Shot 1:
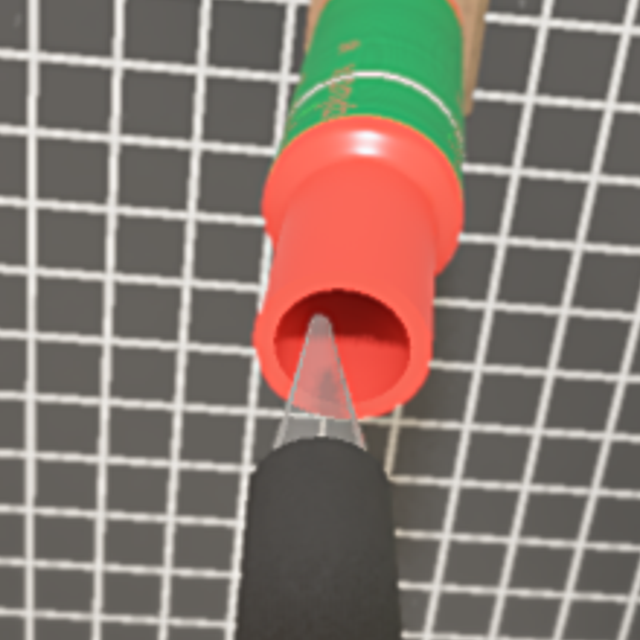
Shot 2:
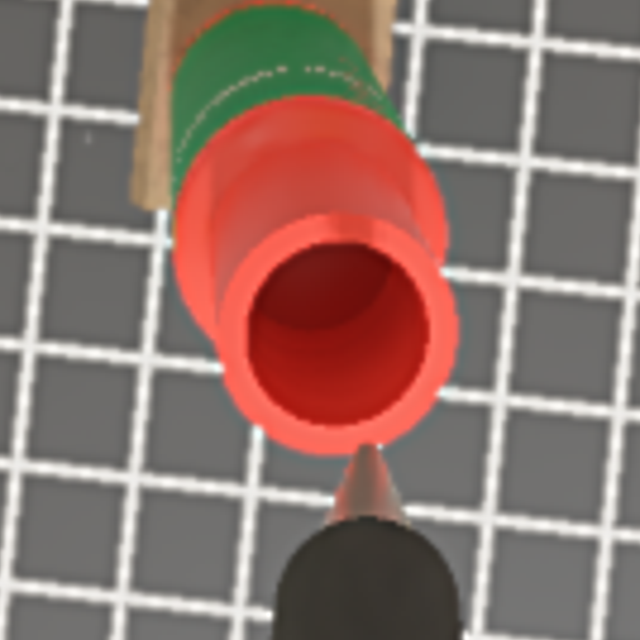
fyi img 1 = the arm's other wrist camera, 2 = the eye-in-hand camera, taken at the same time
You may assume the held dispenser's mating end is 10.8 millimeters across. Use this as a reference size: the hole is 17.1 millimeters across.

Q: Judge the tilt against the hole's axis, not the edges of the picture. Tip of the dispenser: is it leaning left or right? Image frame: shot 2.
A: Right.
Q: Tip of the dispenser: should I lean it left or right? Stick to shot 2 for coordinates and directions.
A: Left.
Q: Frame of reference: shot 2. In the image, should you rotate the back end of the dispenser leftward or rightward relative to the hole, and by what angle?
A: Rightward, 5.8°
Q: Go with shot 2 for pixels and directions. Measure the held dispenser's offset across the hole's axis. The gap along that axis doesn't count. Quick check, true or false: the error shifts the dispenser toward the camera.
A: False
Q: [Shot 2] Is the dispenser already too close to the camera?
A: No
